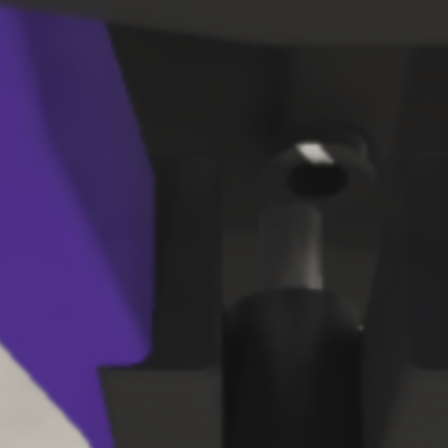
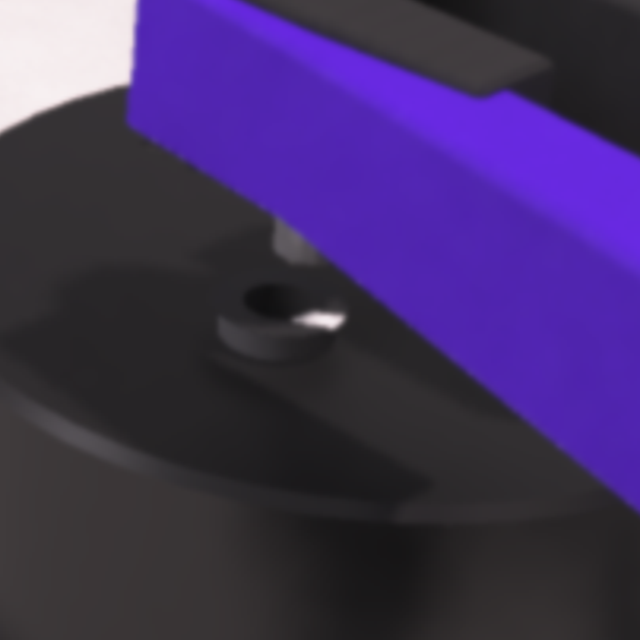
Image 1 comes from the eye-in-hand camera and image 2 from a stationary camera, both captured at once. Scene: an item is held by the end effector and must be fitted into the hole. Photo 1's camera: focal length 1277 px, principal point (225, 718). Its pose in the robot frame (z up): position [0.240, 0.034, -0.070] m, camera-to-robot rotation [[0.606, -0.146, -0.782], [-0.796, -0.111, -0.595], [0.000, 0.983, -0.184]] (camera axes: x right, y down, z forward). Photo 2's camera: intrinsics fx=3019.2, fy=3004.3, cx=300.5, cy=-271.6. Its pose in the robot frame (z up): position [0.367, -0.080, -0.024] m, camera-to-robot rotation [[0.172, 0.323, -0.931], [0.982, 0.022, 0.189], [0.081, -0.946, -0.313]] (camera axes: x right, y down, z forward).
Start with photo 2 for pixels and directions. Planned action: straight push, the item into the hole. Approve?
No. Move the item 1.9 mm left and 1.7 mm toward the camera. Then guide it straight in.

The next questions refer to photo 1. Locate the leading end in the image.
(289, 210)

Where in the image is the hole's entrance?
(316, 180)

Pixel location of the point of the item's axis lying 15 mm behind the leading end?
(291, 364)

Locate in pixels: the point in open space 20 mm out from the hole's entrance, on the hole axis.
(319, 384)

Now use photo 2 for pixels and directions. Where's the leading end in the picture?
(307, 256)

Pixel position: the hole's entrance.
(279, 301)

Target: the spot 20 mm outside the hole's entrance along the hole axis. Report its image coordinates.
(300, 70)

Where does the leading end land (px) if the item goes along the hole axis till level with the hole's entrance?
(304, 293)

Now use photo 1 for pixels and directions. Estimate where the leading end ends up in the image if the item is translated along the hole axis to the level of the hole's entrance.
(289, 177)
